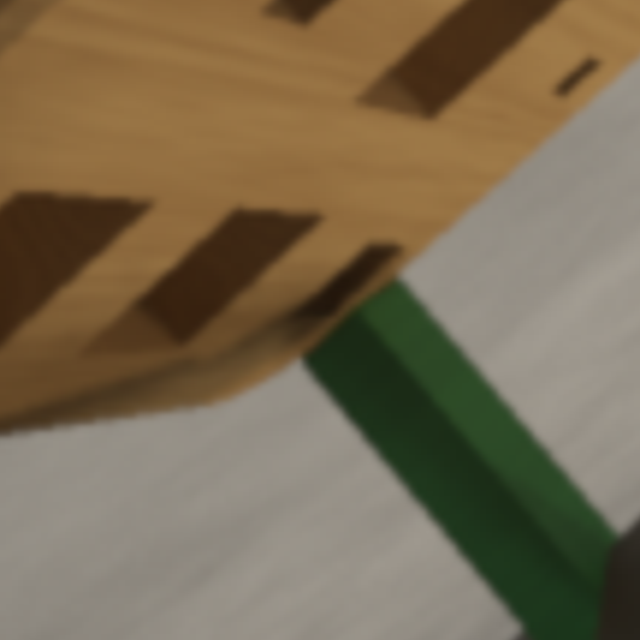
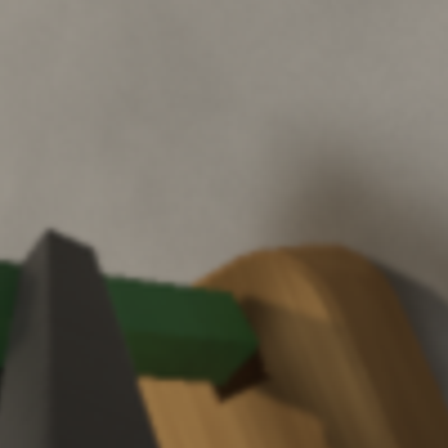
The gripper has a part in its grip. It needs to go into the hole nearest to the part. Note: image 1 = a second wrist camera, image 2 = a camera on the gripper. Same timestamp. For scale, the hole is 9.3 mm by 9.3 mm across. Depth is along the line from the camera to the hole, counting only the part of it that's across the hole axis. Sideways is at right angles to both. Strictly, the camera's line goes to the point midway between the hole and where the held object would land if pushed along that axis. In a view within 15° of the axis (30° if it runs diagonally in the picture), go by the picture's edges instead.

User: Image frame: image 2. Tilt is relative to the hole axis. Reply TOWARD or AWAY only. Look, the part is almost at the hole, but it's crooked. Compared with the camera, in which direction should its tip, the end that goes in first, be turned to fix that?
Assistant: AWAY

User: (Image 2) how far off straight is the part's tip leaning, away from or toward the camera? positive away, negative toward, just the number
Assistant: -3°

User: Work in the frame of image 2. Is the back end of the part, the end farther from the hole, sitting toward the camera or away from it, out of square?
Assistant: Away from it

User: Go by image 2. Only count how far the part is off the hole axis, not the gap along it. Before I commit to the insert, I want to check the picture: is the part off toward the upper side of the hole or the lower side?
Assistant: It's off toward the upper side in the picture.

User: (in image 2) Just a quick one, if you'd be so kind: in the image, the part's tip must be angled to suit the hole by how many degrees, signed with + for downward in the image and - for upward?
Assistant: -10°

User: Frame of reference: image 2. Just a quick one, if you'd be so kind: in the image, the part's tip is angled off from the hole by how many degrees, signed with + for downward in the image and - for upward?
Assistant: +10°

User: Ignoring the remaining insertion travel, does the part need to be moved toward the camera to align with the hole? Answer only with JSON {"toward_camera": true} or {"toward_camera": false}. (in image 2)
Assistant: {"toward_camera": false}

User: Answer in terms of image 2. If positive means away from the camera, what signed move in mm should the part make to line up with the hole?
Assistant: +2 mm

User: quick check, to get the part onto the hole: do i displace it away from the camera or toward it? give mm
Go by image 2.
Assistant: away from the camera, 2 mm

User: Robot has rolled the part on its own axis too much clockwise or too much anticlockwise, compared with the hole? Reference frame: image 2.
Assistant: anticlockwise

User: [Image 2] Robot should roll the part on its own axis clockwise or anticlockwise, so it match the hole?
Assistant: clockwise

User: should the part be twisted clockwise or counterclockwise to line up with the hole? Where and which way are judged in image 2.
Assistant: clockwise
